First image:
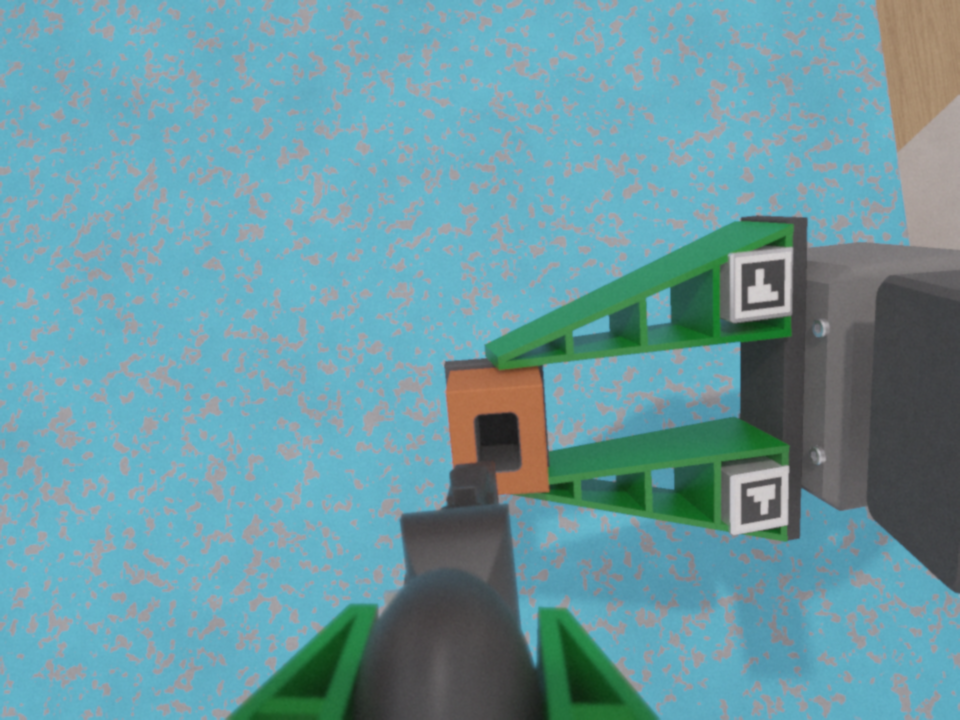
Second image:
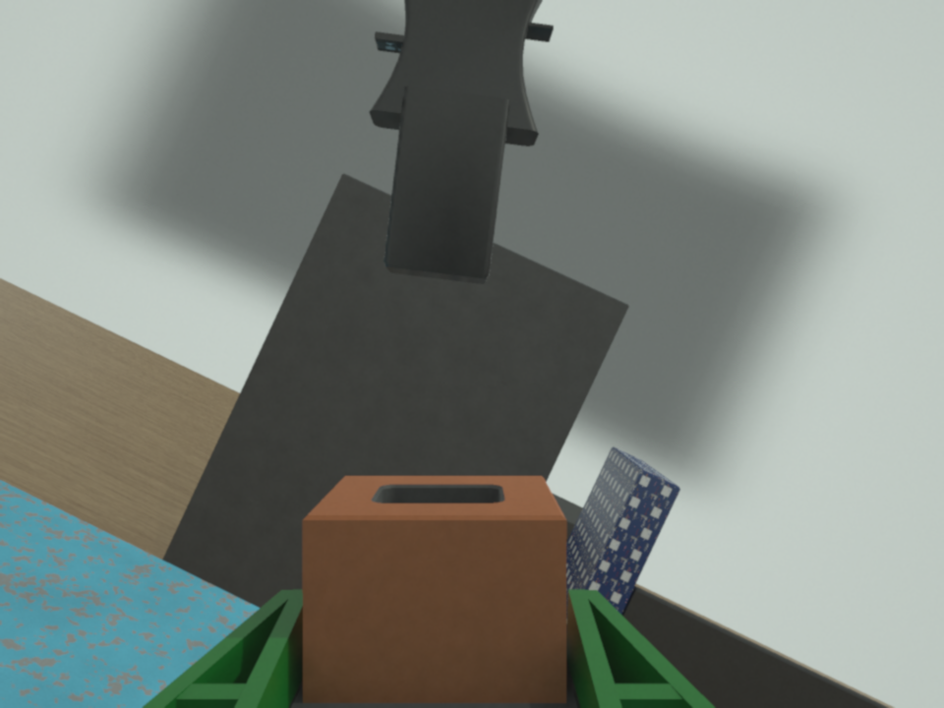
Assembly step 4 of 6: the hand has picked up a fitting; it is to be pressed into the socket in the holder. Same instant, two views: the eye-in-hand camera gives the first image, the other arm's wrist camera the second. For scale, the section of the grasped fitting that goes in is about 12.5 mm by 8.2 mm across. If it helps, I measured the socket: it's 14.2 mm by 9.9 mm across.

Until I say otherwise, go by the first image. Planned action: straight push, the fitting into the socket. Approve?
No. Tilt the fitting's back end 7° away from the viewer, pivoting on its tip. Shift the fitting 4.1 mm to the right and 1.0 mm toward the viewer. Then slide it straight in.
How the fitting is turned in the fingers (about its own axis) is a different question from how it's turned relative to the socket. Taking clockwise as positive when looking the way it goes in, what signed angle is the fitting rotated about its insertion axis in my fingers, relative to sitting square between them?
-7°
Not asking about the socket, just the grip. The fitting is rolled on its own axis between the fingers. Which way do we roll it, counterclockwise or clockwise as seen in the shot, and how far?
Clockwise, 7°
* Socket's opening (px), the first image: [497, 443]
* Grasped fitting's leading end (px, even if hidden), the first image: [477, 491]
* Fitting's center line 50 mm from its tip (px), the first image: [464, 607]
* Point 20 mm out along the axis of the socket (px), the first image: [498, 476]
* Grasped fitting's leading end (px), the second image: [436, 275]
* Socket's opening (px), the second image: [439, 493]
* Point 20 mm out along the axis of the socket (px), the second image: [439, 320]
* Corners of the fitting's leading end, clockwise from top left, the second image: [385, 266], [486, 279], [483, 284], [391, 273]
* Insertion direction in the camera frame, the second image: [0.00, 1.00, 0.01]
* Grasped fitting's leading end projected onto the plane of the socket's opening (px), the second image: [436, 486]
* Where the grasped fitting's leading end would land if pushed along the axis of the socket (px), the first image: [480, 446]
